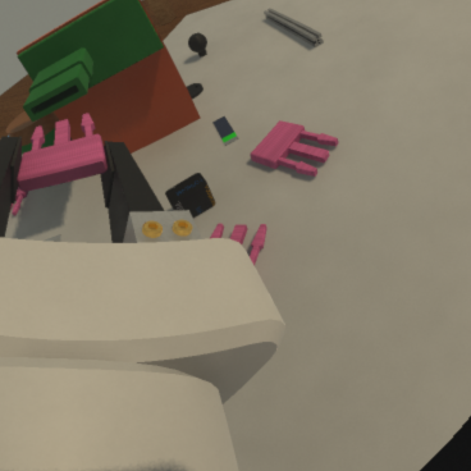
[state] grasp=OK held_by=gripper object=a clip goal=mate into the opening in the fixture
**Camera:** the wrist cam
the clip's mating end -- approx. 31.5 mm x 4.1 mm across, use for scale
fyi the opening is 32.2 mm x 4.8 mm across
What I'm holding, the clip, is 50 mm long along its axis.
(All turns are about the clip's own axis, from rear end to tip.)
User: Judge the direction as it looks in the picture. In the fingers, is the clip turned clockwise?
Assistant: No
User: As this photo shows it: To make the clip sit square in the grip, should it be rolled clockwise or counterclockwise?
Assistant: Clockwise
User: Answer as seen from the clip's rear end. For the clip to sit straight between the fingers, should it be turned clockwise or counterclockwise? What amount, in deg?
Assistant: 20° clockwise
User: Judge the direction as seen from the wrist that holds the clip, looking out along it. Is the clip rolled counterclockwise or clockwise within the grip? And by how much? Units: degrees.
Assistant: 20° counterclockwise
